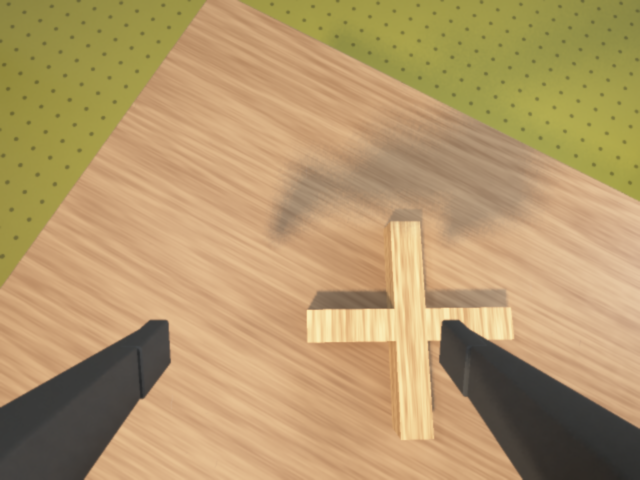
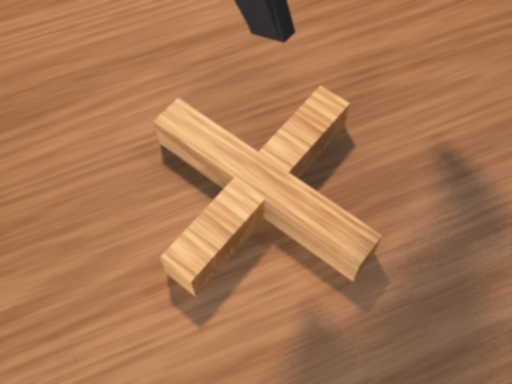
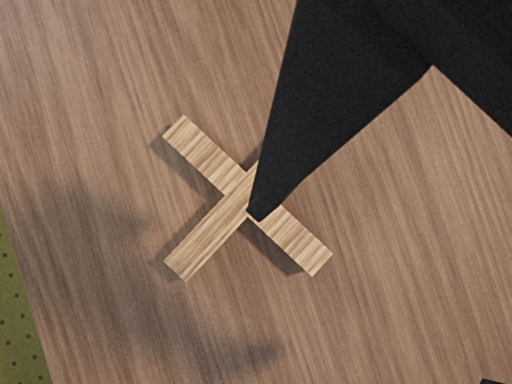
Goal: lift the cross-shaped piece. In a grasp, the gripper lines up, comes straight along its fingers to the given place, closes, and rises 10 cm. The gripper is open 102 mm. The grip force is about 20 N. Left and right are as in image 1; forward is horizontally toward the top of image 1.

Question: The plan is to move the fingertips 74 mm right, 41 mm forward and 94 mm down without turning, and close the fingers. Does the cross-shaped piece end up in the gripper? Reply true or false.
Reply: true
